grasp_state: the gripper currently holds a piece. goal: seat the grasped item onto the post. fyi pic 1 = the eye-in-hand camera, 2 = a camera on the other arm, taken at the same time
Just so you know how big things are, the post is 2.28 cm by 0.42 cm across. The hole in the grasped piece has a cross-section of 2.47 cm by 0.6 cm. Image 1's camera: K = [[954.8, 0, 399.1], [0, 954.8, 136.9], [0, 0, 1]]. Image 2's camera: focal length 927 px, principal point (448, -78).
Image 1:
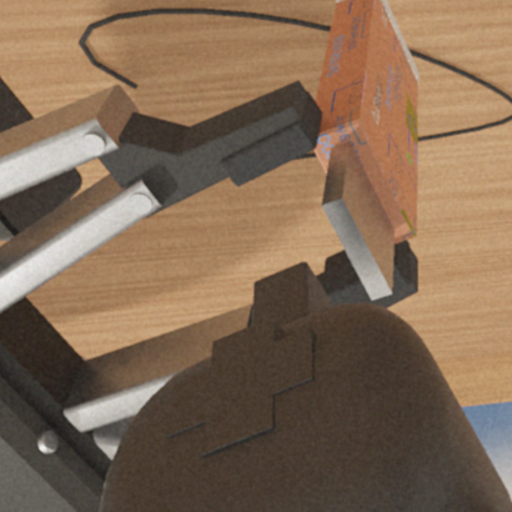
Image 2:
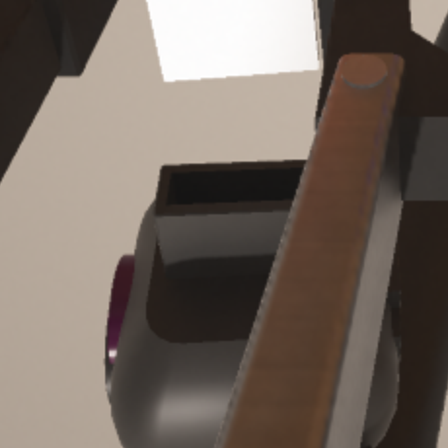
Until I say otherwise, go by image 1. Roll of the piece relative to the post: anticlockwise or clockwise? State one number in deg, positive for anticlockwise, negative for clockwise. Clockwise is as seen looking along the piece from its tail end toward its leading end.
1
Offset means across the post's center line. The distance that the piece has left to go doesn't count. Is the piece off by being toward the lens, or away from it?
Away from the lens, 4.0 mm.
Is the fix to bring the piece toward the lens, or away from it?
Toward the lens, 4.0 mm.
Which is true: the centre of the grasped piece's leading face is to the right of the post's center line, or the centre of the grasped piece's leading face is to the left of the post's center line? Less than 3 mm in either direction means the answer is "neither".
left
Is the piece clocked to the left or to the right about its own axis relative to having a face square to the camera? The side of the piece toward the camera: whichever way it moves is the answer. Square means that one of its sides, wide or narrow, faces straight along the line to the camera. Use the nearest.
left
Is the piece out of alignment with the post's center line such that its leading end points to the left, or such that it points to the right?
left
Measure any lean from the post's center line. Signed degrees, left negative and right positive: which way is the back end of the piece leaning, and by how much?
+7°
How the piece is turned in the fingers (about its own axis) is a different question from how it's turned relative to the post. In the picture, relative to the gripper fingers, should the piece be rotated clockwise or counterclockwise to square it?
It should be rotated clockwise.
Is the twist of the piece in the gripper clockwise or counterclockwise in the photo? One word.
counterclockwise
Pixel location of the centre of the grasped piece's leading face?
(316, 330)
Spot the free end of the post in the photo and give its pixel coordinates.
(357, 250)
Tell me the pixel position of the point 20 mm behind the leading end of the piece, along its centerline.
(320, 417)
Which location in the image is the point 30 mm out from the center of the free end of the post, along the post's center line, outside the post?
(346, 361)
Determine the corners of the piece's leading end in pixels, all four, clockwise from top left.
(252, 281), (305, 258), (376, 375), (326, 395)
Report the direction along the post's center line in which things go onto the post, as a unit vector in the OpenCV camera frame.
[0.02, -0.47, 0.88]
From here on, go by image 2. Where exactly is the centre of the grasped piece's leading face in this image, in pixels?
(249, 185)
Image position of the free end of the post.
(243, 66)
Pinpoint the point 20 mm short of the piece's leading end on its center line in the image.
(256, 257)
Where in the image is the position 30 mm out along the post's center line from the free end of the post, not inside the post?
(264, 201)
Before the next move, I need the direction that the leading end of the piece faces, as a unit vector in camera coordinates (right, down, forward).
[0.07, -0.79, -0.61]
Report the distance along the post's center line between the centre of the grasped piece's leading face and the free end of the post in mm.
18.6 mm
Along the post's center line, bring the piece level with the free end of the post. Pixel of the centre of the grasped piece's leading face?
(234, 96)
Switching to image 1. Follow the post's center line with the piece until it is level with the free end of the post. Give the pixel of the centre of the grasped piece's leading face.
(326, 265)
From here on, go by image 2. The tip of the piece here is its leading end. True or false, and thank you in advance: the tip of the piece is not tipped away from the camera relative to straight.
True
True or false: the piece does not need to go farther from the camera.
False
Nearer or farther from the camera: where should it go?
farther
